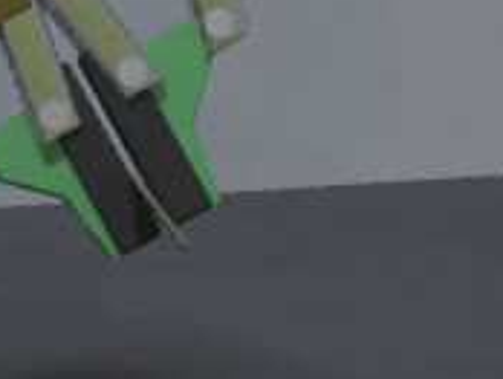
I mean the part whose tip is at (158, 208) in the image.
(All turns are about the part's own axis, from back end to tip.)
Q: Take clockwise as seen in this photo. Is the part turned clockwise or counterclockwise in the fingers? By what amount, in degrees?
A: 7.9° counterclockwise
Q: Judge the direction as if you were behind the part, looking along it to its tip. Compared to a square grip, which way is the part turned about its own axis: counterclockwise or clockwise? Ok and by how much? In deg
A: 7.9° clockwise
